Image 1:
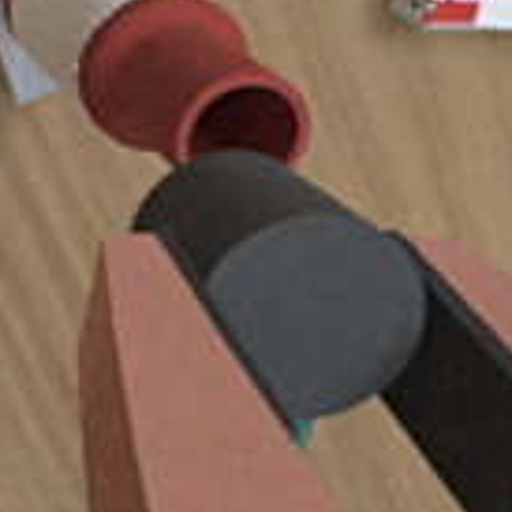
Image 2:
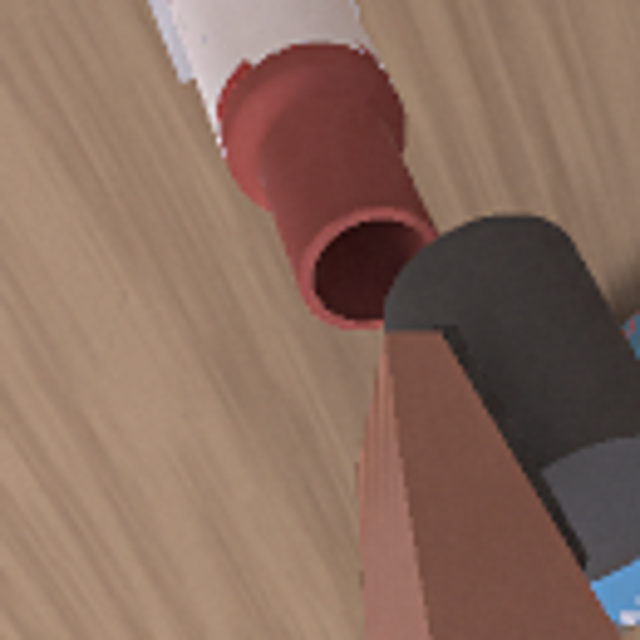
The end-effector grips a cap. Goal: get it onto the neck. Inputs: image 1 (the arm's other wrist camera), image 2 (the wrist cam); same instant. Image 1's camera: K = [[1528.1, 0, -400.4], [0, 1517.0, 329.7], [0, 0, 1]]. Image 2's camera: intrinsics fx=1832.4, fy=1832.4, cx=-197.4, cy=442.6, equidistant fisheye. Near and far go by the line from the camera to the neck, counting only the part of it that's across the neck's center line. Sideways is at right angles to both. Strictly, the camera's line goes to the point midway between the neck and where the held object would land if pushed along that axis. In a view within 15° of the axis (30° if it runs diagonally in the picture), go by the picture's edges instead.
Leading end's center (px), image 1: (222, 240)
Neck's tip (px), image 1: (243, 138)
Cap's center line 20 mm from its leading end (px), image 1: (294, 306)
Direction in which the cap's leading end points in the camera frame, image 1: [0.10, -0.32, 0.94]
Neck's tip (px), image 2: (373, 271)
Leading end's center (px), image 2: (480, 291)
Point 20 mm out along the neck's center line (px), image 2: (434, 423)
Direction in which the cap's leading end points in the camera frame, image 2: [-0.11, -0.73, 0.67]
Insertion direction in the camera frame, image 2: [0.00, -0.65, 0.76]
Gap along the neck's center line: 11 mm
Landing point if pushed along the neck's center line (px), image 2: (443, 213)
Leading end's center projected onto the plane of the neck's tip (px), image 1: (179, 197)

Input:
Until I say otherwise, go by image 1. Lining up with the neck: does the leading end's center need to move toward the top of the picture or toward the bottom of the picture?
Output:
Up

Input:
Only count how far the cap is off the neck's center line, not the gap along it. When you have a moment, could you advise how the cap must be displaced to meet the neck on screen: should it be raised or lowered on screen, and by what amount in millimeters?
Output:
Raised, 6 mm

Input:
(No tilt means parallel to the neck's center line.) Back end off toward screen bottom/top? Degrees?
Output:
Toward screen top, 7.0°

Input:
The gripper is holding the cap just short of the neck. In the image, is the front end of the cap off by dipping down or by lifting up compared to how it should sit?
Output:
down

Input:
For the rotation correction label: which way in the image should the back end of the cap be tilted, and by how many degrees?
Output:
Right, 6.2°

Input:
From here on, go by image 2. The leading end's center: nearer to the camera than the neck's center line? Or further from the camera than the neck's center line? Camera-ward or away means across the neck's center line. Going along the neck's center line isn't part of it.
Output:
Nearer

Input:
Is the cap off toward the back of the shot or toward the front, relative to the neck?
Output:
Toward the front

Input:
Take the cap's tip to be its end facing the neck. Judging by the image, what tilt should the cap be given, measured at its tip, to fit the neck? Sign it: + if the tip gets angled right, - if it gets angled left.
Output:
1.6°

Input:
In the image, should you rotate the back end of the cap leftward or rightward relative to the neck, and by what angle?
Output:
Leftward, 1.6°
